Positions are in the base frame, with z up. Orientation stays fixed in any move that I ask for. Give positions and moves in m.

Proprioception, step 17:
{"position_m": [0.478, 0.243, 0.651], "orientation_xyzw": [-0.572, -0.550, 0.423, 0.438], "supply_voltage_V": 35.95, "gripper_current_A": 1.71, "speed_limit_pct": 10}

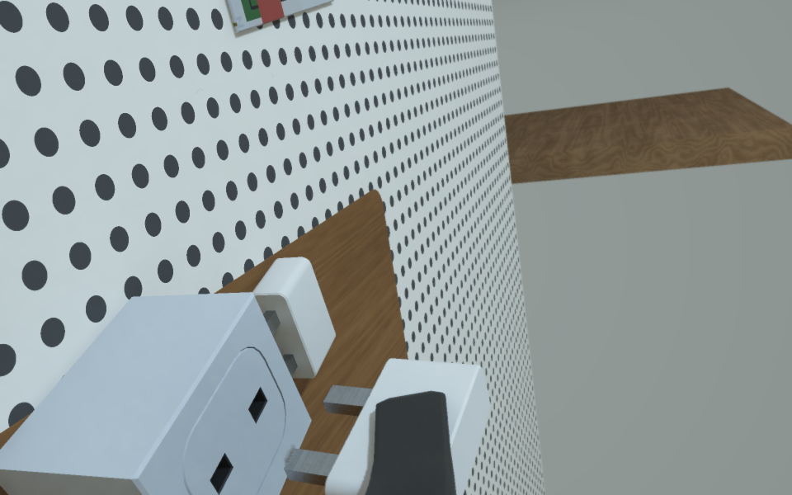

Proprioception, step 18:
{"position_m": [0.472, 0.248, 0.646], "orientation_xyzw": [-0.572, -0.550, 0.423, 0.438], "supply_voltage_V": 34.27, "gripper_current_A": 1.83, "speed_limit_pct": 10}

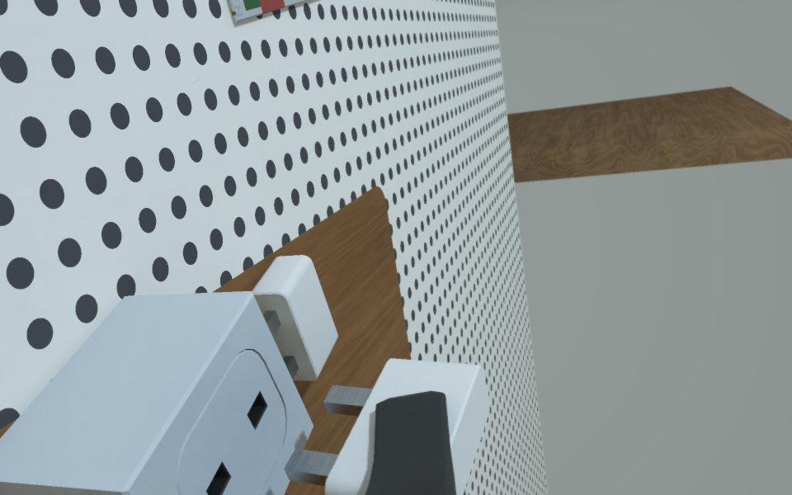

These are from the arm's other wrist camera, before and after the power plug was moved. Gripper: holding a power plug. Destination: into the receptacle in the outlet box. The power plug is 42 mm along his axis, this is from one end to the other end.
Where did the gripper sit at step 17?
[0.478, 0.243, 0.651]
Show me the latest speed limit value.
10%
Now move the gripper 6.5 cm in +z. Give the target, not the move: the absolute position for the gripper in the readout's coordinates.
[0.472, 0.248, 0.711]
